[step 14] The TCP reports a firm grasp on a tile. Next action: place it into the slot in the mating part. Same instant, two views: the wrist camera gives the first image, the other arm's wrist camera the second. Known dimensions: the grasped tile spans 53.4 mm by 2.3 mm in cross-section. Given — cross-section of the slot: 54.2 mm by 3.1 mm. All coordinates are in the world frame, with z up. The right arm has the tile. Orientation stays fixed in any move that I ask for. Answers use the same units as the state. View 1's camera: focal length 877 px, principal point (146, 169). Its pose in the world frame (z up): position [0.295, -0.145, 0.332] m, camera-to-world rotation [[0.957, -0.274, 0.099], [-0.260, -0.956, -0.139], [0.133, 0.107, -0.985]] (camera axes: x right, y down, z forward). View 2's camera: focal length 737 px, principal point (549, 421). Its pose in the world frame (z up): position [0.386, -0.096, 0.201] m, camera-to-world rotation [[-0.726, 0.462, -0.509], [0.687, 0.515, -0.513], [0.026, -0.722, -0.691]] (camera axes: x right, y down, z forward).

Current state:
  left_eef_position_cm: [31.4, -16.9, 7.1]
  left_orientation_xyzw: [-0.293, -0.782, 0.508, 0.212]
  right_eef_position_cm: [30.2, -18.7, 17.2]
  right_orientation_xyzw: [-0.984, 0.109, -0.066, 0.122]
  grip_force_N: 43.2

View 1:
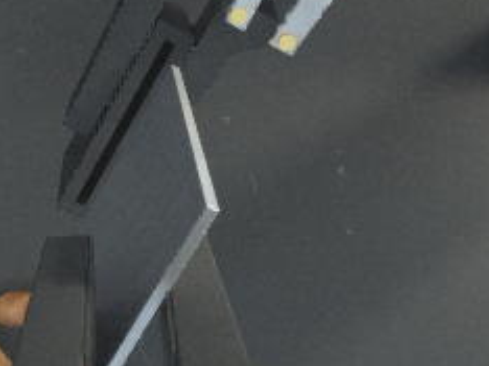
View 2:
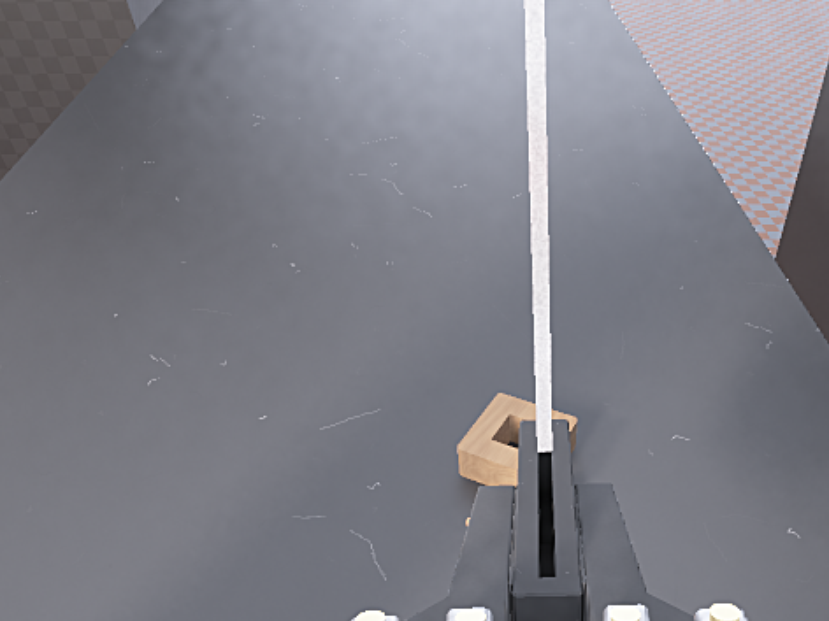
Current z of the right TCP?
17.2 cm

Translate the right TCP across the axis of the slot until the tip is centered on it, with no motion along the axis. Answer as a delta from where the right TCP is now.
[0.0, 0.0, 0.0]

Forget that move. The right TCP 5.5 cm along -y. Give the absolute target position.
[30.2, -24.2, 17.2]
